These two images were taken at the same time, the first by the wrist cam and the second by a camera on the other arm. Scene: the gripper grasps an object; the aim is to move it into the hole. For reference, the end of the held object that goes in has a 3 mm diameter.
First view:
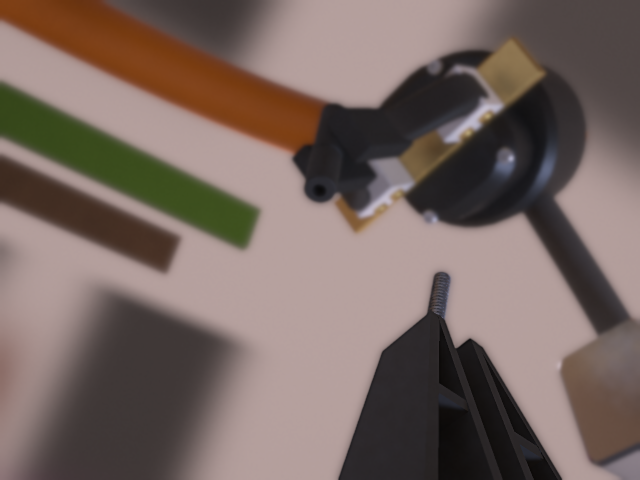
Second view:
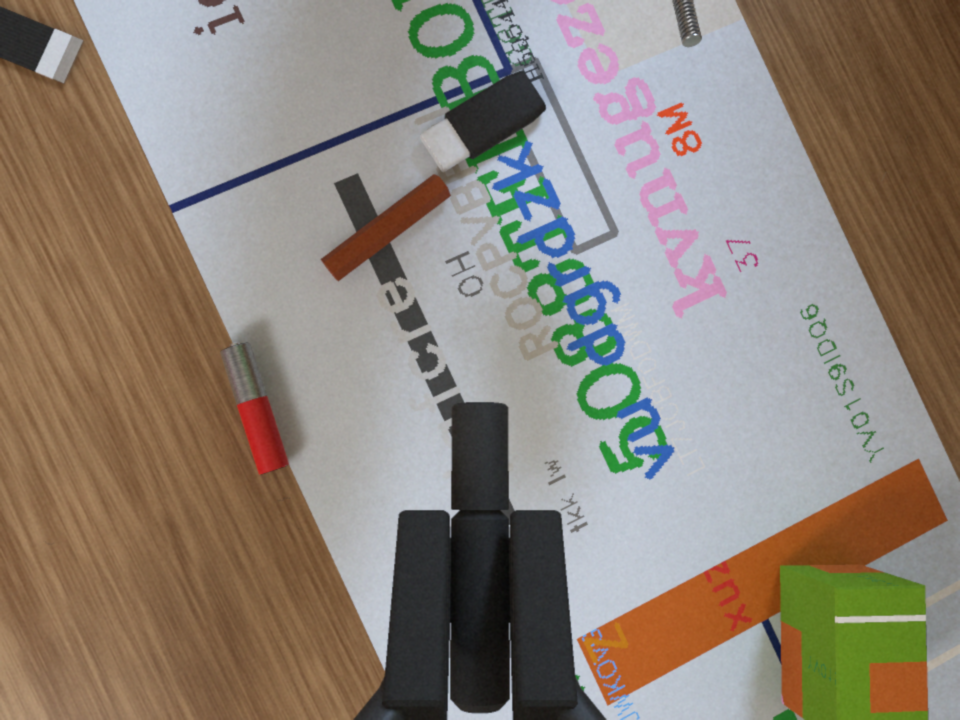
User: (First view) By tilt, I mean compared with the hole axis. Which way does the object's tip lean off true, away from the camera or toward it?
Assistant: Toward

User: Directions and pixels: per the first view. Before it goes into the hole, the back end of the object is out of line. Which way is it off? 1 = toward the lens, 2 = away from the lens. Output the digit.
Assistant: 2

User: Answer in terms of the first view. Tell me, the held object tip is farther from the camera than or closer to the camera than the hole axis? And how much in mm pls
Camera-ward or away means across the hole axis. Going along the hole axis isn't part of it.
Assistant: closer, 20.2 mm

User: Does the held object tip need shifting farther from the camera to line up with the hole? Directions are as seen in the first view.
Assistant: yes

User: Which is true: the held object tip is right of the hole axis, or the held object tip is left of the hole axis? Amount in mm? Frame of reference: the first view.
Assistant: right, 24.5 mm

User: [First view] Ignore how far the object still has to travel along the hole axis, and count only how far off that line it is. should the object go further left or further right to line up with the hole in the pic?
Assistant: further left

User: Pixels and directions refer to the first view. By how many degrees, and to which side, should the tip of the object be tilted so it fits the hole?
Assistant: 8° to the left

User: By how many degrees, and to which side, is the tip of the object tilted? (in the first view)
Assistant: 8° to the right

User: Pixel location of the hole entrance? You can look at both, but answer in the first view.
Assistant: (319,190)

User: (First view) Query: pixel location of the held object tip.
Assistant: (442,277)

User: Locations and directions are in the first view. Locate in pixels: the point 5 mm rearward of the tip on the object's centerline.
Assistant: (438,299)

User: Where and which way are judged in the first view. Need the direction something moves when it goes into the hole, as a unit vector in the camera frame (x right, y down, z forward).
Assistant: [0.11, -0.60, 0.79]

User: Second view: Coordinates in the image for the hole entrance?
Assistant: (480,404)

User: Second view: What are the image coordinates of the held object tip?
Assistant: (692,41)

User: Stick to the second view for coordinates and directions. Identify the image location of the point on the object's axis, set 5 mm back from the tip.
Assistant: (685,12)

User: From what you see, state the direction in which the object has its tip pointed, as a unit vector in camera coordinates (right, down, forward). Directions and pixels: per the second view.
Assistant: [0.14, 0.96, -0.23]

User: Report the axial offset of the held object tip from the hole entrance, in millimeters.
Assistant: 52.5 mm

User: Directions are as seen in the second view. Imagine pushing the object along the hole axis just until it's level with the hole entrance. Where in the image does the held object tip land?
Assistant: (709,399)

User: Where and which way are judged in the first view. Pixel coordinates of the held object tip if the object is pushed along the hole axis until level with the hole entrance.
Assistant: (433,122)

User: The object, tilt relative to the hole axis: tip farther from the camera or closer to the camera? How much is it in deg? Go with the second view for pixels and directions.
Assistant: closer, 3 degrees

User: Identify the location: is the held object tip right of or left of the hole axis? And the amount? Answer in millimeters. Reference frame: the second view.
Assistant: right, 31.6 mm
